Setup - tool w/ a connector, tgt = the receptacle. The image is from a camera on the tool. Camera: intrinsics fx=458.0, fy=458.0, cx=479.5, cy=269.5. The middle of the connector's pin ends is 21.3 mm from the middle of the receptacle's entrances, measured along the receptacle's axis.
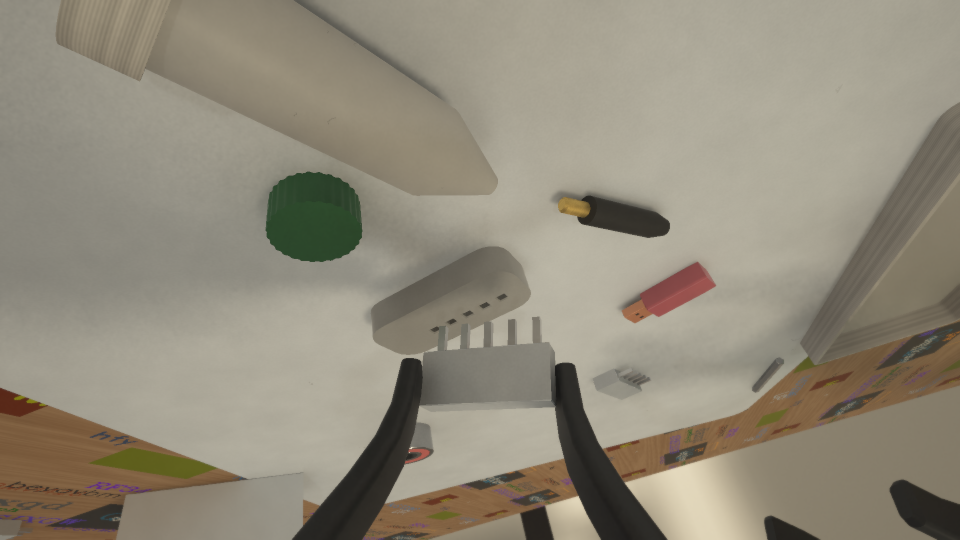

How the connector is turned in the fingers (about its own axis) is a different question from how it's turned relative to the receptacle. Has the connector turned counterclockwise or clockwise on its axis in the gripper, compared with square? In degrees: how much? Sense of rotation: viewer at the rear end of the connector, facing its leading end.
Counterclockwise, 18°
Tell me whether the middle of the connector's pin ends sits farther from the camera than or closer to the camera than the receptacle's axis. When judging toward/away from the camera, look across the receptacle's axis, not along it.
Closer
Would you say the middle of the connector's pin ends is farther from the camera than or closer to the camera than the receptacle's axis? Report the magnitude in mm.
Closer, 28 mm
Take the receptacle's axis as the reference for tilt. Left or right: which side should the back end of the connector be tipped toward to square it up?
Right
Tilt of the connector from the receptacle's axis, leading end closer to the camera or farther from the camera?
Closer
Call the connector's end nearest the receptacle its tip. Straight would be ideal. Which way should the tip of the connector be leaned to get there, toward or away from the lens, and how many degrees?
Away from the lens, 6°
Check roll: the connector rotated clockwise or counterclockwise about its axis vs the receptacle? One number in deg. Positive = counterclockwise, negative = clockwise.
-11
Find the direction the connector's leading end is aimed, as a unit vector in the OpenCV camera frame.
[0.03, -0.88, 0.48]
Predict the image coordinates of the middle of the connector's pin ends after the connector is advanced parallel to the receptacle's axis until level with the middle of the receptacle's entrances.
(475, 271)
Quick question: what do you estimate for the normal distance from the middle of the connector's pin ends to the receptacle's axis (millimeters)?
29 mm
